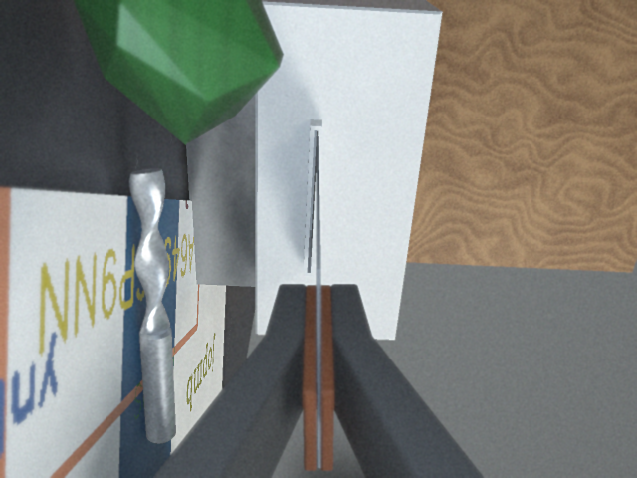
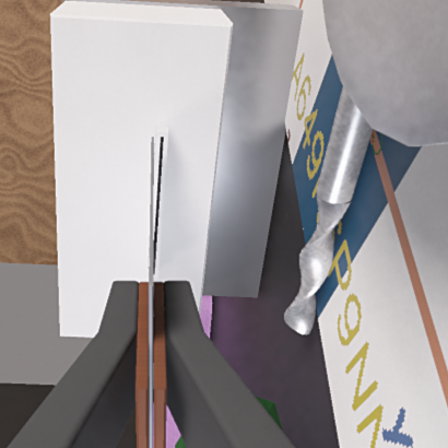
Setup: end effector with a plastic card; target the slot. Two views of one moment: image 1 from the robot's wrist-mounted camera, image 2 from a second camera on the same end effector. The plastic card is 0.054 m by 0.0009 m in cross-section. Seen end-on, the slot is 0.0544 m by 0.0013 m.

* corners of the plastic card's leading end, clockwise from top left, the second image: (151, 140), (153, 140), (153, 270), (151, 270)
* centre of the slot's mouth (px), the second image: (157, 210)
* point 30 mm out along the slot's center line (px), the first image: (311, 248)
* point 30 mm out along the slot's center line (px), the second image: (158, 252)
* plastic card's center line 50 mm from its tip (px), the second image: (151, 292)
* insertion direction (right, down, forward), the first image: [0.00, -0.48, 0.88]
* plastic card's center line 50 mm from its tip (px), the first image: (317, 289)
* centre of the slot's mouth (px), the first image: (312, 206)
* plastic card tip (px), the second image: (152, 209)
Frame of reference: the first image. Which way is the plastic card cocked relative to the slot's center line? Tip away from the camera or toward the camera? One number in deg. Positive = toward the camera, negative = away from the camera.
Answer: -1
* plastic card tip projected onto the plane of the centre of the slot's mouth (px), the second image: (152, 207)
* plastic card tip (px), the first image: (317, 211)
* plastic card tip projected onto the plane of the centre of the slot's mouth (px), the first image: (317, 209)
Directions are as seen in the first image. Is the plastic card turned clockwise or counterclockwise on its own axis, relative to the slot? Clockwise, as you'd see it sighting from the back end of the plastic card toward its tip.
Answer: counterclockwise
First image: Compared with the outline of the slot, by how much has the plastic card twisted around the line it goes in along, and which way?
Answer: Anticlockwise, 3°.
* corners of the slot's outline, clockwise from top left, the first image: (313, 133), (317, 133), (310, 270), (307, 270)
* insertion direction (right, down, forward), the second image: [0.00, -0.48, 0.88]
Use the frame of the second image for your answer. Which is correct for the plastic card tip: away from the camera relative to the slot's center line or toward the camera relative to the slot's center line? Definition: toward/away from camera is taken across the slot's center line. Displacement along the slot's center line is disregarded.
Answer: toward
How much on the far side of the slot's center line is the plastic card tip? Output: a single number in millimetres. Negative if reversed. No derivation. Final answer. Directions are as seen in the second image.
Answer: -1
